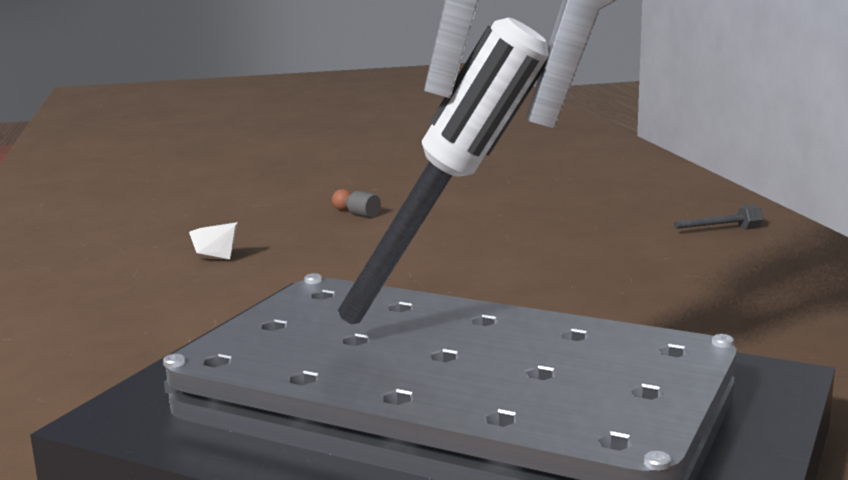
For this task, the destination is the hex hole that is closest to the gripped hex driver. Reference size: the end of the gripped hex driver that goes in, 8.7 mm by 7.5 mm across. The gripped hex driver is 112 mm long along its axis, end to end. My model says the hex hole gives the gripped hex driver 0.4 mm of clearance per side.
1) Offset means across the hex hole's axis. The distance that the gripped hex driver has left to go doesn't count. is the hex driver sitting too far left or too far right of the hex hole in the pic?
too far left
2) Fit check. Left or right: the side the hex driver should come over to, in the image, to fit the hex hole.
Right
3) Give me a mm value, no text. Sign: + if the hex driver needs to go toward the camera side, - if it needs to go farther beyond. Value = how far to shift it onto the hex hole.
-3.4
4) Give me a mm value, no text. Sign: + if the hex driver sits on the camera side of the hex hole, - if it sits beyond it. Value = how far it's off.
3.4
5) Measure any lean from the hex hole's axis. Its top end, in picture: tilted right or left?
right
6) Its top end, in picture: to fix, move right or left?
left
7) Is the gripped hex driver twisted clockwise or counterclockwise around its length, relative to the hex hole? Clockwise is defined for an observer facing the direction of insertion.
counterclockwise
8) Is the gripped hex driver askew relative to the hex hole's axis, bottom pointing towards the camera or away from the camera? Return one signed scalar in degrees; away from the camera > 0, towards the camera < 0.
9
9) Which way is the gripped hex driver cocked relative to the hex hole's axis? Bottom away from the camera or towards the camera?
away
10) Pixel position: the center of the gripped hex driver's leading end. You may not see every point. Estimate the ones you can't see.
[348, 317]
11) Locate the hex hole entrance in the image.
[355, 339]
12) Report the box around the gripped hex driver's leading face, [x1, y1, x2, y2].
[338, 311, 357, 324]
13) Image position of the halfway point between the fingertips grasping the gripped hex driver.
[488, 106]
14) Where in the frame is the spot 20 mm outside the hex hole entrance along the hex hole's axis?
[352, 284]
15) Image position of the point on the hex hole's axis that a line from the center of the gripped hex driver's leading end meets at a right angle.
[353, 313]
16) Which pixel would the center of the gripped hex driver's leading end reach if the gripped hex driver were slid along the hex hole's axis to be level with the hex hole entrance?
[349, 344]
